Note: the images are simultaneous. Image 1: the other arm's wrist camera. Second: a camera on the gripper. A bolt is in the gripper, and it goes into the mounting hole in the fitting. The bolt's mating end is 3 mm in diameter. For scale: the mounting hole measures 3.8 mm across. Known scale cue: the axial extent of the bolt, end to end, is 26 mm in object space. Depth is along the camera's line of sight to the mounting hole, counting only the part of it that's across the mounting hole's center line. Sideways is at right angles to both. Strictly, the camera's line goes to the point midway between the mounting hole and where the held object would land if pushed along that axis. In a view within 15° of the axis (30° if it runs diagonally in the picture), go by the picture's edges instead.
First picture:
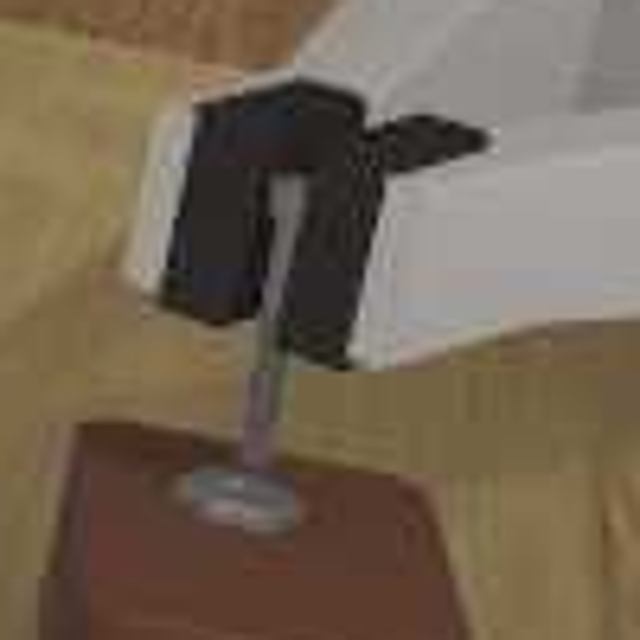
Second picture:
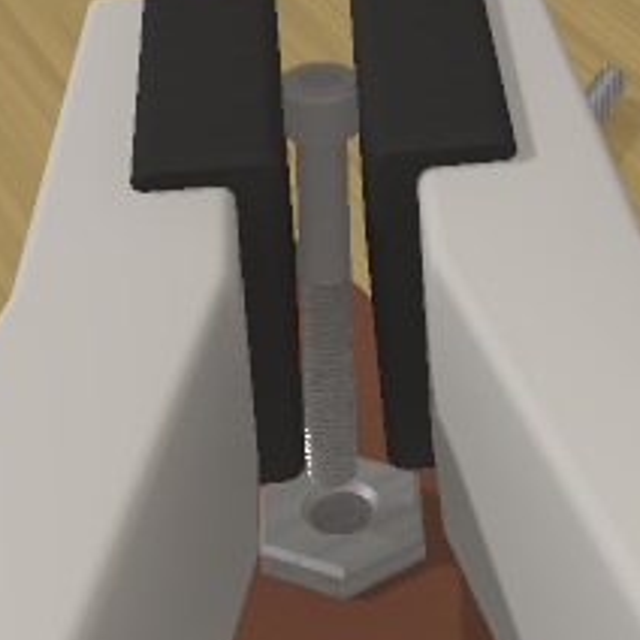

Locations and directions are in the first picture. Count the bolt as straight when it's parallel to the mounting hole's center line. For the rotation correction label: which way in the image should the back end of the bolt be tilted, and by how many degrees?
Right, 3°

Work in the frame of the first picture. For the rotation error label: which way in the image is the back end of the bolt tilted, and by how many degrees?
Left, 3°
